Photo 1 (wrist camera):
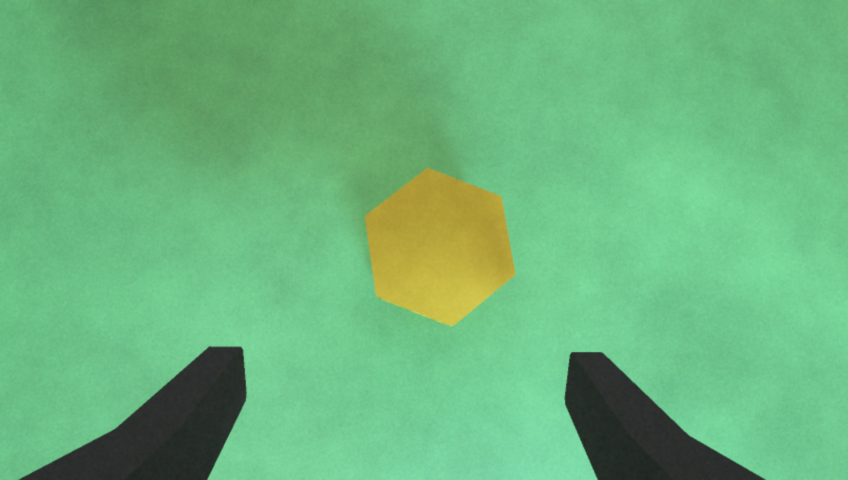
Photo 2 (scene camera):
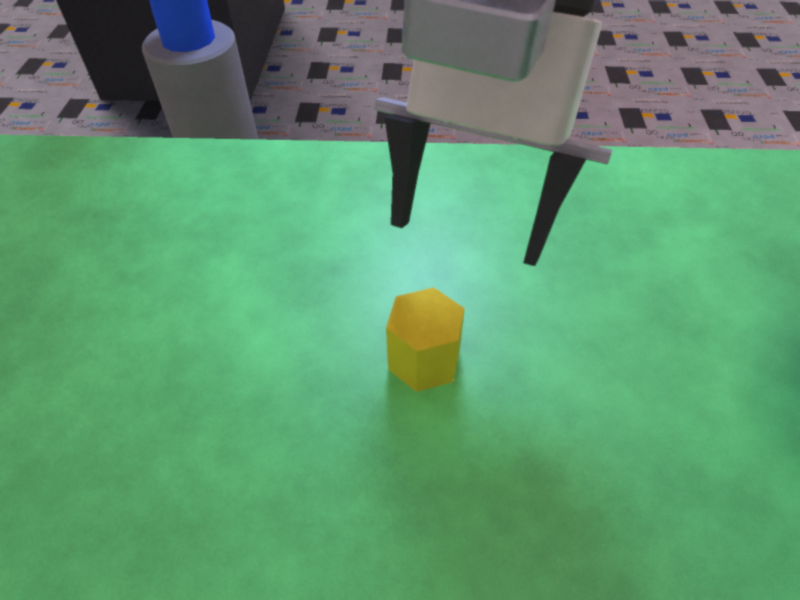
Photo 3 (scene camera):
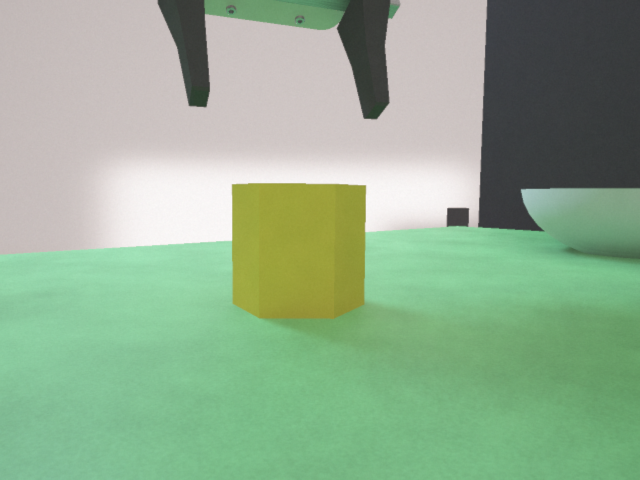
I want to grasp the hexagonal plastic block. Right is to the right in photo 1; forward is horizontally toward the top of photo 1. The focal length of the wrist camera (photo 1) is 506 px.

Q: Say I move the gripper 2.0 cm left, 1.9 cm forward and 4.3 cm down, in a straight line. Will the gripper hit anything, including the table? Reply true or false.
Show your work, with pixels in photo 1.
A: Path of the gripper's tip: [407, 374] to [341, 292]
Height above the table: 7.4 cm to 3.2 cm
After 3.9 cm, a finger hits the hexagonal plastic block at [475, 307].
Answer: true
